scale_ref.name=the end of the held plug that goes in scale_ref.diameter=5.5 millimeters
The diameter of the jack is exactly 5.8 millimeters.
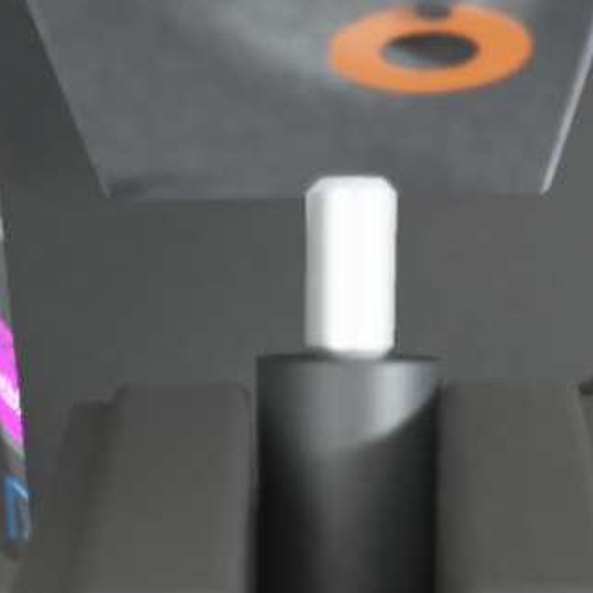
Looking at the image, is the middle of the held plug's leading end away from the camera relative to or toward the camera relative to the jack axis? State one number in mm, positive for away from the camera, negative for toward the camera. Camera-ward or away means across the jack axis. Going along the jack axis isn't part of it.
10
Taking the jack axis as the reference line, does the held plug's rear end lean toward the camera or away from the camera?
Away
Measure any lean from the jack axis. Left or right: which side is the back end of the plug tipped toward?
Left
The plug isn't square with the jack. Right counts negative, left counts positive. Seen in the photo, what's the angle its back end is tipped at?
2°
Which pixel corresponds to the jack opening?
[428, 51]
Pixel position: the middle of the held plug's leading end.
[351, 179]
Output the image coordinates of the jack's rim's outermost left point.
[377, 52]
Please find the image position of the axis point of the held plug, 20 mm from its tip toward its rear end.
[347, 499]
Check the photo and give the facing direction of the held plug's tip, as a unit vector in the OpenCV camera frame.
[0.01, -0.98, -0.18]
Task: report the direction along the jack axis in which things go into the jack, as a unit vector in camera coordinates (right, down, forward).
[-0.01, -0.99, 0.12]
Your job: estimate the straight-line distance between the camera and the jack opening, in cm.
10.6 cm
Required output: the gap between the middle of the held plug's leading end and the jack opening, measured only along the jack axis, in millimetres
4 mm
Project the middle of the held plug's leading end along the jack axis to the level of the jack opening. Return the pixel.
[351, 122]
